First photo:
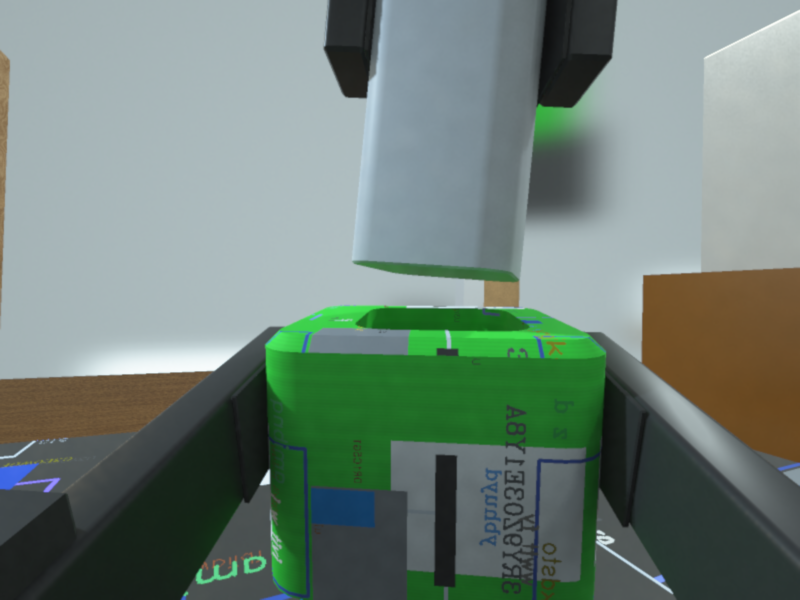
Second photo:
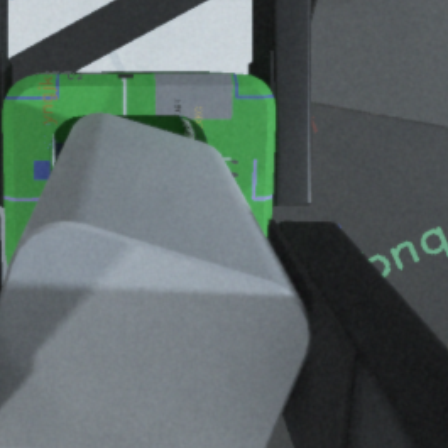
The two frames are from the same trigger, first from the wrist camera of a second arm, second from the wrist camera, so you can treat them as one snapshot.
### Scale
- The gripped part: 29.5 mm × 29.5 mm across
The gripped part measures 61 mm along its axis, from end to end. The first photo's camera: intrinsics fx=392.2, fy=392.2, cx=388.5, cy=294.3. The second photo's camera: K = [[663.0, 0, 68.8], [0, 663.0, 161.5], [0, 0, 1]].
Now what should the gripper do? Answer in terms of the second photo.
Swing the gripped part's back end 5° to the right and 5° toward the top of the picture, pivoting on its leading end. Twist it 17° anticlockwise, as seen from its back end. Then slide it straight in.
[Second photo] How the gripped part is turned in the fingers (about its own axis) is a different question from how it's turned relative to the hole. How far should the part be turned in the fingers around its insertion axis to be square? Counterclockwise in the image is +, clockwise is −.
17°
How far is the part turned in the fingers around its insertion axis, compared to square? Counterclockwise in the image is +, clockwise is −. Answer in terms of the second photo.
-17°
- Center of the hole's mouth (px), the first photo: [439, 316]
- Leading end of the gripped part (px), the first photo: [440, 273]
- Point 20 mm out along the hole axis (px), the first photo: [440, 217]
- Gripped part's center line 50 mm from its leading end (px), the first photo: [463, 26]
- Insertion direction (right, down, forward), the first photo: [0.00, 1.00, 0.09]
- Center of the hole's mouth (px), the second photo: [128, 193]
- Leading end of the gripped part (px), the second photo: [131, 202]
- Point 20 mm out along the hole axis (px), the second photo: [137, 216]
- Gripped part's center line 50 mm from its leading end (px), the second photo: [130, 334]
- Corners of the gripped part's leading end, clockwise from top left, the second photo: [78, 103], [235, 151], [182, 295], [35, 249]
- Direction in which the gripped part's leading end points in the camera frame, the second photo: [0.09, -0.24, 0.97]
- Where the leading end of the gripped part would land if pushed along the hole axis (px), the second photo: [128, 192]
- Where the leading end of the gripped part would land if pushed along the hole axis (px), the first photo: [439, 317]
